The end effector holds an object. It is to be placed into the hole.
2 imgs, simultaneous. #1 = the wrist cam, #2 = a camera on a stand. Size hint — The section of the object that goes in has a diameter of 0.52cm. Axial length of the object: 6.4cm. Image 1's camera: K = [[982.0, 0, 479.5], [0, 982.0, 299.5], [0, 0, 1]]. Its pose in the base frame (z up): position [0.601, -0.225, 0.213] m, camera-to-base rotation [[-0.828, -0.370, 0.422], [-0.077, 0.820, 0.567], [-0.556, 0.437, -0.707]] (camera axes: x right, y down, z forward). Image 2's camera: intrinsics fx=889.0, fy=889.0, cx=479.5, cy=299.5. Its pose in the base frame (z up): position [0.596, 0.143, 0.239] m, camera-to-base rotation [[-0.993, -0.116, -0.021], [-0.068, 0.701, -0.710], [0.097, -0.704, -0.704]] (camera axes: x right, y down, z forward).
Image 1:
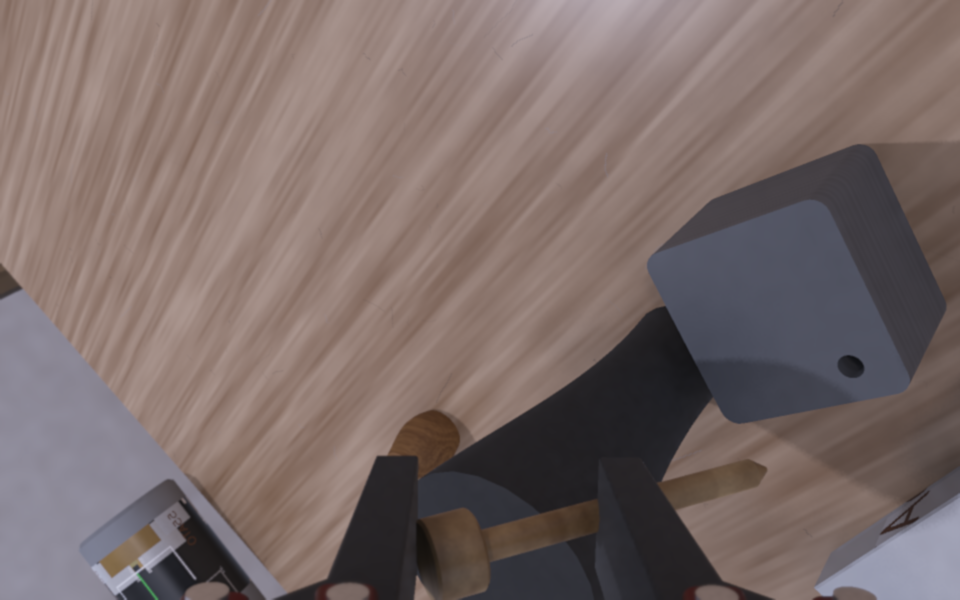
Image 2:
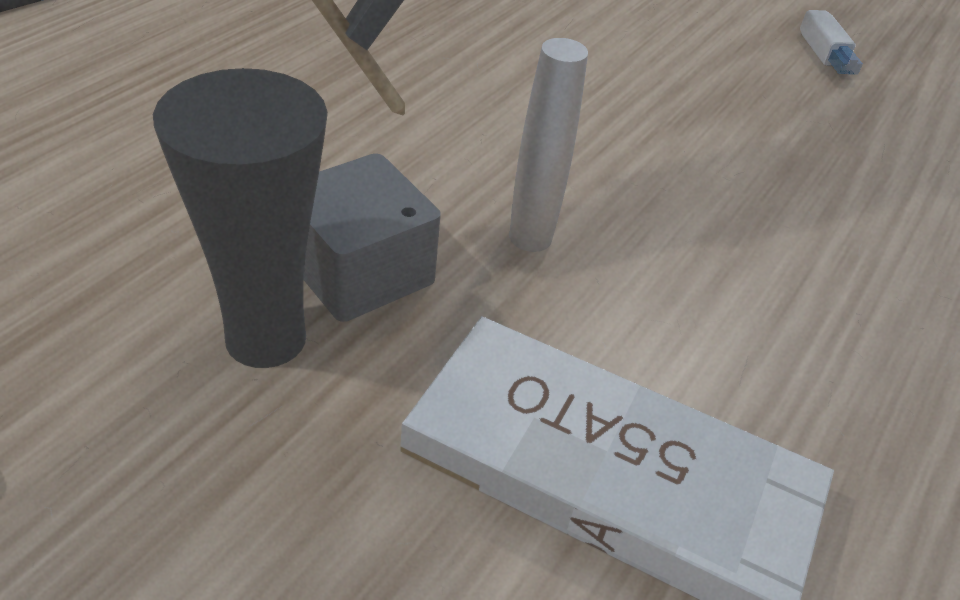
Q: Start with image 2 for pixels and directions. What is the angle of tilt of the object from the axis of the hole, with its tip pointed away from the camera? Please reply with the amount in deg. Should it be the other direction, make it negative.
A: -2
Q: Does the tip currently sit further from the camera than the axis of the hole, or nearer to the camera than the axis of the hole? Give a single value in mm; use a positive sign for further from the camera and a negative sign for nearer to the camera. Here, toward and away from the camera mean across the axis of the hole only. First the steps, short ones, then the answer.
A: Image 2: tip at (403, 114), hole at (408, 212)
Image 1: tip at (765, 469), hole at (850, 366)
Let g be the gap along the axis, d the offset away from image 2's camera, and s the offset to the right in image 2
s ≈ -3.4 mm
In image 2 it looks 31.8 mm out along the axis: 0.77 g + 0.64 d = 31.8
In image 1 it looks 23.0 mm out along the axis: 0.56 g - 0.81 d - 0.2 s = 23.0
Solving: g = 40.8 mm, d = 0.6 mm
Answer: 0.6
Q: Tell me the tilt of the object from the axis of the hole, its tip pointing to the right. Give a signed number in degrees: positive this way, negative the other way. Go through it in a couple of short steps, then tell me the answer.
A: Tip at (403, 114)
30 mm back along its center line: (351, 40)
If it were straight, that would be at (407, 30)
The difference has a component of 55.9 px to the left
At about 3.29 px/mm, that's 55.9 / 3.29 = 17.0 mm
Its rear end leans asin(17.0 / 30) = 35° that way, so its tip points to the right
Answer: 35
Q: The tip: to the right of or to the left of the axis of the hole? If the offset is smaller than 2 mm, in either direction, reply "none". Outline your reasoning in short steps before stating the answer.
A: Tip at (403, 114), hole at (408, 212)
Gap along the axis ≈ 40.8 mm
Pushed straight in, it lands at (399, 210)
Its miss has a component of 9.4 px to the left
Scale that way ≈ 2.78 px/mm
Offset = 9.4 / 2.78 = 3.4 mm
Answer: left
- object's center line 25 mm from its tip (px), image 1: (642, 503)
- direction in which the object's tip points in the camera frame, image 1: [0.93, -0.17, 0.33]
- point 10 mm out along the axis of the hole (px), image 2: (409, 190)
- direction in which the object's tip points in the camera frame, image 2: [0.48, 0.63, 0.61]
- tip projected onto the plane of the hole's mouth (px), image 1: (834, 359)
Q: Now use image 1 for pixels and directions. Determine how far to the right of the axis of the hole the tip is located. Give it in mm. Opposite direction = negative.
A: -3.4
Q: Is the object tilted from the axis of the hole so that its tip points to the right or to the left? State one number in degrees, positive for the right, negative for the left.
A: 34
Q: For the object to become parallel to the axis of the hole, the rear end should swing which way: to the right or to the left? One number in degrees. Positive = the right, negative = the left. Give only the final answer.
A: 34
